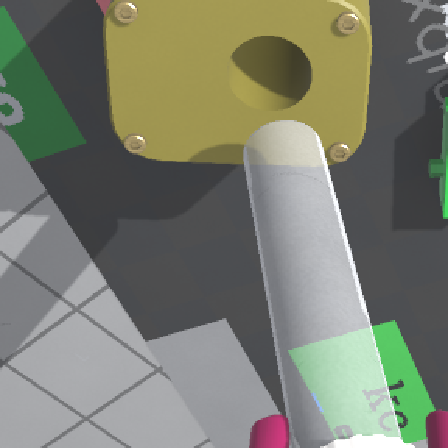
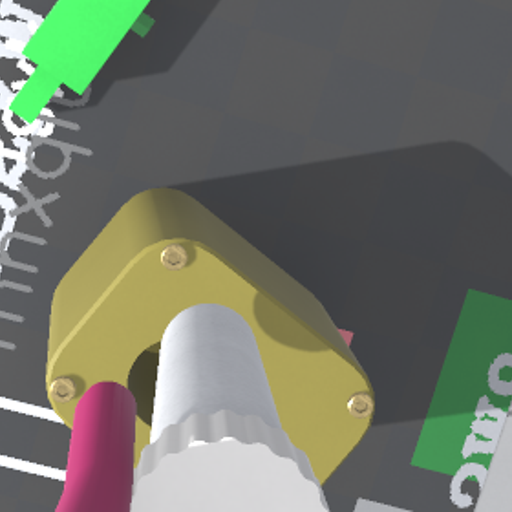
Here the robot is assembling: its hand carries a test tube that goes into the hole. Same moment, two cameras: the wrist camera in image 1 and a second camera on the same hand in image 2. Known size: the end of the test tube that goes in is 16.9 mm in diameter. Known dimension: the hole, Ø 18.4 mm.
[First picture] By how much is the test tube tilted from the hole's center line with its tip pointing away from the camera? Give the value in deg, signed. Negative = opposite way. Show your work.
If it were straight, the test tube would be seen about 33° from end-on
It's seen about 37° from end-on
Its back end leans 37 - 33 = 4° farther from the camera, so its tip points closer to the camera
=> -4
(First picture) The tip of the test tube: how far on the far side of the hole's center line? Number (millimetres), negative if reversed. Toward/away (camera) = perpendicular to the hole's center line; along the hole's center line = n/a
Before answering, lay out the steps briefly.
The first picture: tip at (282, 150), hole at (269, 74)
The second picture: tip at (208, 350), hole at (176, 385)
Let g be the gap along the axis, d the offset away from the first picture's camera, and s the offset to the right in the first picture
s ≈ 4.1 mm
In the first picture it looks 15.6 mm out along the axis: 0.48 g + 0.88 d - 0.02 s = 15.6
In the second picture it looks -4.6 mm out along the axis: 0.38 g - 0.54 d - 0.75 s = -4.6
Solving: g = 12.0 mm, d = 11.3 mm
=> 11.3
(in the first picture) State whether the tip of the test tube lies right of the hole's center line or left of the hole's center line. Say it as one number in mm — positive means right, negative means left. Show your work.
Tip at (282, 150), hole at (269, 74)
Gap along the axis ≈ 11.9 mm
Pushed straight in, it lands at (284, 120)
Its miss has a component of 18.6 px right
Scale that way ≈ 4.58 px/mm
Offset = 18.6 / 4.58 = 4.1 mm
=> 4.1
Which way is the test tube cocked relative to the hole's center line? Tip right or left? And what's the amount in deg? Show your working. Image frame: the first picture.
Tip at (282, 150)
50 mm back along its center line: (319, 320)
If it were straight, that would be at (271, 308)
The difference has a component of 50.0 px right
At about 5.78 px/mm, that's 50.0 / 5.78 = 8.7 mm
Its back end leans asin(8.7 / 50) = 10° that way, so its tip points left
=> 10° left
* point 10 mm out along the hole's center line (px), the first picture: (267, 97)
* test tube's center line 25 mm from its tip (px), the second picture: (211, 383)
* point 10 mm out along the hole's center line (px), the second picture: (180, 407)
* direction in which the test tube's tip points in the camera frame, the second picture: [0.02, 0.03, 1.00]
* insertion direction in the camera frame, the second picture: [-0.07, -0.12, 0.99]
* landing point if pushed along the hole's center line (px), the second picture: (201, 327)
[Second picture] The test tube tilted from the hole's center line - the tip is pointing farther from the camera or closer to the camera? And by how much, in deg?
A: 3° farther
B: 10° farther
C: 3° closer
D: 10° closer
B
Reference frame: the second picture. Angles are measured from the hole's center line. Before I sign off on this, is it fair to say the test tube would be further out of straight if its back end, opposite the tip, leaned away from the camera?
No
